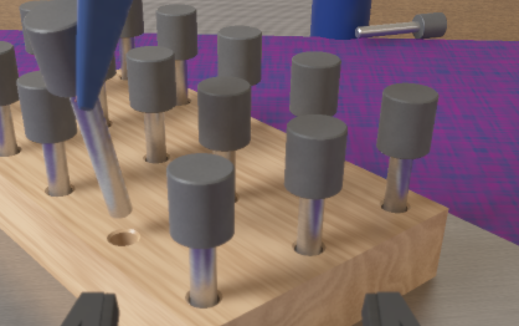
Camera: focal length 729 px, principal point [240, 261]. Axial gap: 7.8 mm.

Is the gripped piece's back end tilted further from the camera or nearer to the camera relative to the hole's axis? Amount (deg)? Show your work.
If it were straight, the gripped piece would be seen about 61° from end-on
It's seen about 50° from end-on
Its back end leans 61 - 50 = 11° nearer to the camera, so its leading end points further from the camera
So: nearer, 11°
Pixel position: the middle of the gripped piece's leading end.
[121, 212]
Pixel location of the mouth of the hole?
[123, 237]
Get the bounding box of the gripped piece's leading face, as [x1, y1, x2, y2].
[112, 206, 130, 218]
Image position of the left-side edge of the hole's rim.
[109, 238]
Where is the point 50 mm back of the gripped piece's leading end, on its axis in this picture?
[78, 78]
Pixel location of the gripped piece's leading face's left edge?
[112, 214]
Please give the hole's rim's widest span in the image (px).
28 px
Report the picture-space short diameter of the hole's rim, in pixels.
15 px
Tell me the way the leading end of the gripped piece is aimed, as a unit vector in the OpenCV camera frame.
[0.12, 0.69, 0.72]
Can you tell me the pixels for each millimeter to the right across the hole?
3.1
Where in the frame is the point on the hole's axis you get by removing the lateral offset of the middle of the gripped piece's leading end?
[121, 216]
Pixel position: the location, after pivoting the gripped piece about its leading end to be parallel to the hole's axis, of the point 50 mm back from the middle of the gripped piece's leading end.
[107, 60]
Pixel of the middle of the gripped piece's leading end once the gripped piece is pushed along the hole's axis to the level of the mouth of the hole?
[123, 232]
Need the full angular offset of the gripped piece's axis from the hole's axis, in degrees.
15°
